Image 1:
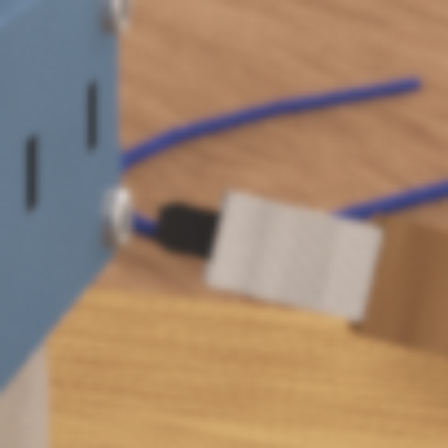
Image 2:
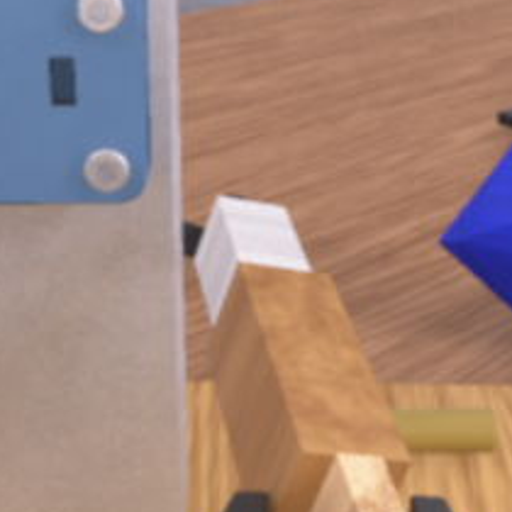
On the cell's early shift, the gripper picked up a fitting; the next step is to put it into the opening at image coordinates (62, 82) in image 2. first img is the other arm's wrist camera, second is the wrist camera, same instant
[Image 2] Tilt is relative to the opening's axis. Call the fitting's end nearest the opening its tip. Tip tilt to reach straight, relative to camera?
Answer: 10° away from the camera.

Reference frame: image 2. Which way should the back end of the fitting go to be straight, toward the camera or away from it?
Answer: Toward the camera, by 10°.

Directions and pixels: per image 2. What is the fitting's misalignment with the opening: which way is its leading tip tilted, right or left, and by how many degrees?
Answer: Left, 14 degrees

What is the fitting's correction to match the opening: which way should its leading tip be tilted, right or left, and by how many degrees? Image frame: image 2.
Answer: Right, 14 degrees

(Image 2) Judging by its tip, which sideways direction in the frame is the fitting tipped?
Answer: Left

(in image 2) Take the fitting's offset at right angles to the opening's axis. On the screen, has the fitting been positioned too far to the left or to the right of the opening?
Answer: It has been positioned too far to the right.

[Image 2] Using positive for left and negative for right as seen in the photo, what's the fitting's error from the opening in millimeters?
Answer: -26.2 mm

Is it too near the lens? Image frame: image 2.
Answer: No

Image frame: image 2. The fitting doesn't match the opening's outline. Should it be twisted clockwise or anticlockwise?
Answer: anticlockwise

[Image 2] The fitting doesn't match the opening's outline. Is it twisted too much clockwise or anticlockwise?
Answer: clockwise

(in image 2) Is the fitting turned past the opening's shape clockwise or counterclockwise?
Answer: clockwise
